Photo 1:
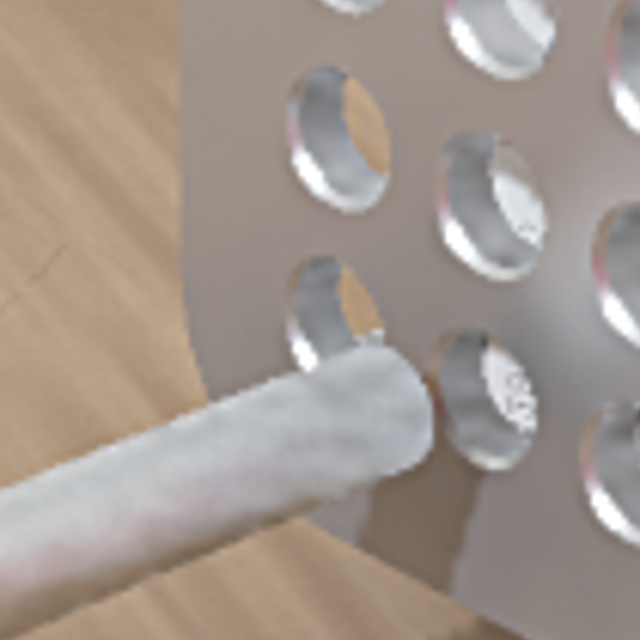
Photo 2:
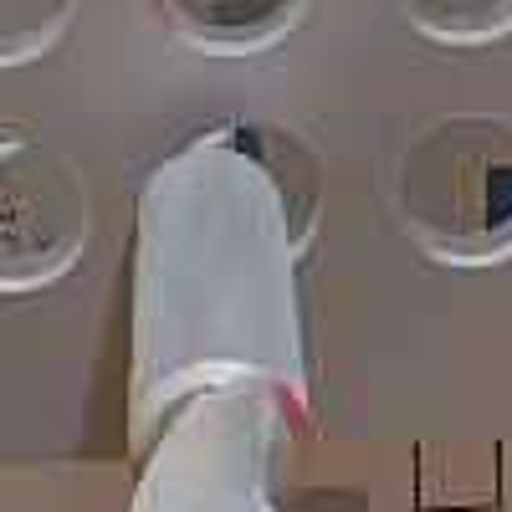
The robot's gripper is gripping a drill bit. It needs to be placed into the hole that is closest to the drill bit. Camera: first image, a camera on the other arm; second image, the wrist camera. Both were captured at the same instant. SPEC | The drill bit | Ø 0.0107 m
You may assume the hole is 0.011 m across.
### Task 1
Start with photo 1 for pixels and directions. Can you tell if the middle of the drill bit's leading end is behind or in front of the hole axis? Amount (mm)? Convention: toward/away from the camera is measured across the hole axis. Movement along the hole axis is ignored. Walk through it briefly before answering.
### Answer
Photo 1: leading end at (395,402), hole at (480,398)
Photo 2: leading end at (211,215), hole at (241,201)
Let g be the gap along the axis, d the offset away from photo 1's camera, and s the offset downward in photo 1
s ≈ -2.5 mm
In photo 1 it looks 6.5 mm out along the axis: 0.76 g + 0.65 d = 6.5
In photo 2 it looks -2.3 mm across the axis (right is positive): -0.81 d + 0.59 s = -2.3
Solving: g = 7.7 mm, d = 1.0 mm
Answer: 1.0 mm behind
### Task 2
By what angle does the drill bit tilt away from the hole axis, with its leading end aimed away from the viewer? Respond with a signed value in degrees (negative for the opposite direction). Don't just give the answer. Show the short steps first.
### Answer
If it were straight, the drill bit would be seen about 51° from end-on
It's seen about 50° from end-on
Its back end leans 51 - 50 = 1° toward the viewer, so its leading end points away from the viewer
Answer: 1
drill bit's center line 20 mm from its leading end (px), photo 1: (214,477)
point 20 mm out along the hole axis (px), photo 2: (247,284)
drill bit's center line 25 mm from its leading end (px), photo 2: (215,321)
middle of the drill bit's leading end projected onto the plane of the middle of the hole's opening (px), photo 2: (210,185)
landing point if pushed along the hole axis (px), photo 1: (461,373)
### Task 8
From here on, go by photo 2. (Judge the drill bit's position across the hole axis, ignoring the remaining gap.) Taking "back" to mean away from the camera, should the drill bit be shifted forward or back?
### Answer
back
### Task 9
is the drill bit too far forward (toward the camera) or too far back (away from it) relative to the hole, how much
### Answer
too far forward, 1.4 mm
